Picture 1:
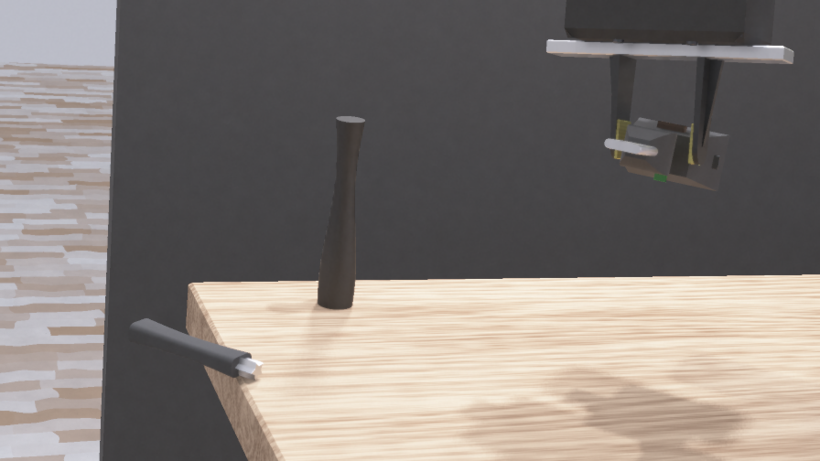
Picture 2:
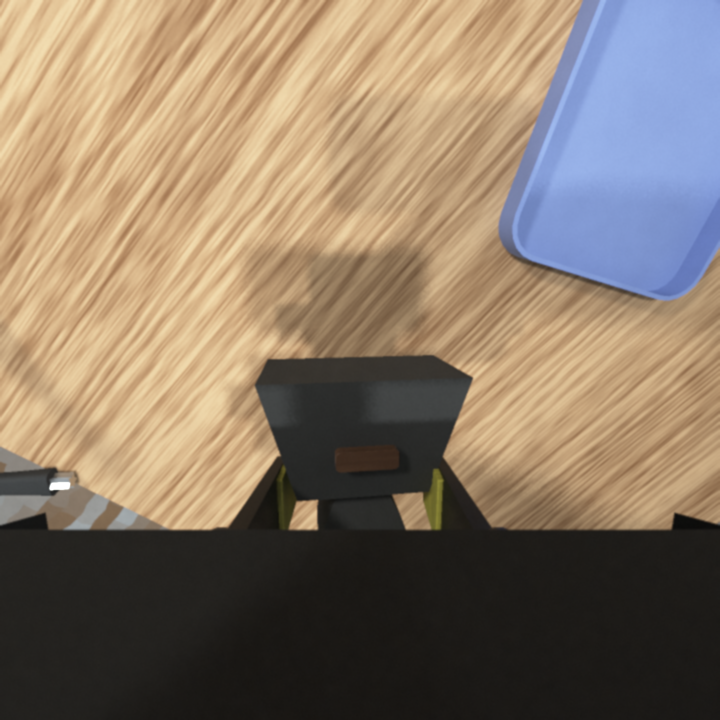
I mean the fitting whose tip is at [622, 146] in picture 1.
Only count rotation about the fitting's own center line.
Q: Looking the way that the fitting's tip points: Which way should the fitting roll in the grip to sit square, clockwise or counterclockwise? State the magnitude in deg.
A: clockwise, 7.7°
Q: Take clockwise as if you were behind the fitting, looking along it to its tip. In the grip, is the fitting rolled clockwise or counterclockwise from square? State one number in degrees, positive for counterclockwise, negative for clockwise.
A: 7.7
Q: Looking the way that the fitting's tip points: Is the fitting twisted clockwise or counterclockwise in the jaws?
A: counterclockwise
